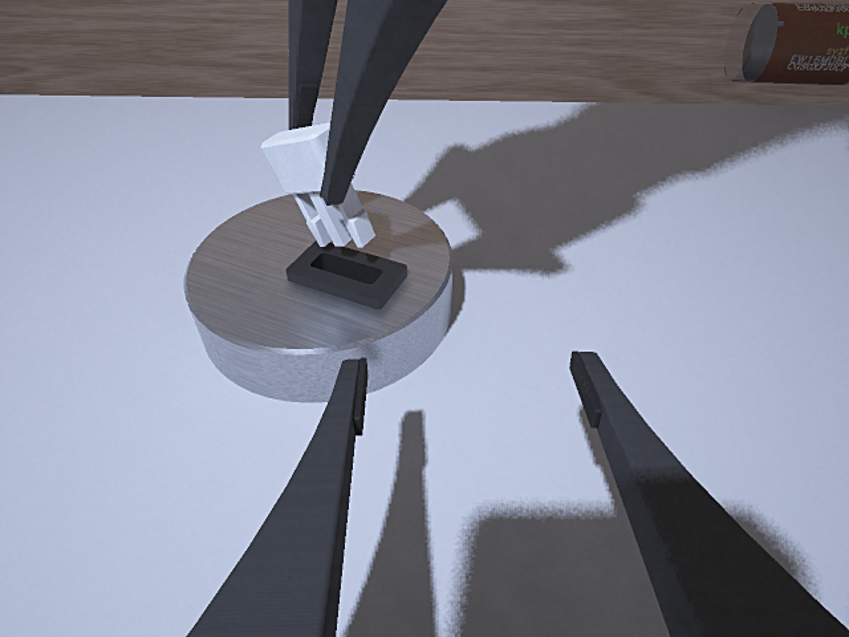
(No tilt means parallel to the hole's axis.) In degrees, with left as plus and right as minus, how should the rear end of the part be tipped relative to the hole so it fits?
-18°
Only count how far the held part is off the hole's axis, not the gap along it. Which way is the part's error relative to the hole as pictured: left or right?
Right
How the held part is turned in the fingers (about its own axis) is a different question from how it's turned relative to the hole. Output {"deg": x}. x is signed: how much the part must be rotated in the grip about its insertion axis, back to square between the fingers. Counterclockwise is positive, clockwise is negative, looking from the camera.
{"deg": -36}
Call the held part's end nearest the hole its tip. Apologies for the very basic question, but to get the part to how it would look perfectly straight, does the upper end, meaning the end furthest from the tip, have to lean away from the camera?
No
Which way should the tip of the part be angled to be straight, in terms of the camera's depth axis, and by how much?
Away from the camera, 13°
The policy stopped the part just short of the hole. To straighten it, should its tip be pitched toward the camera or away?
Its tip should be pitched away from the camera.
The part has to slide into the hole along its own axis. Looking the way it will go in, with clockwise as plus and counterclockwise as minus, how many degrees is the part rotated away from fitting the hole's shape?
+9°
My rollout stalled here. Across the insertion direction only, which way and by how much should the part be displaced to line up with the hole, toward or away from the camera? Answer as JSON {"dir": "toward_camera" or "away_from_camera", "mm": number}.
{"dir": "toward_camera", "mm": 6}
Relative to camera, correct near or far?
Near
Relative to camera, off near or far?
Far
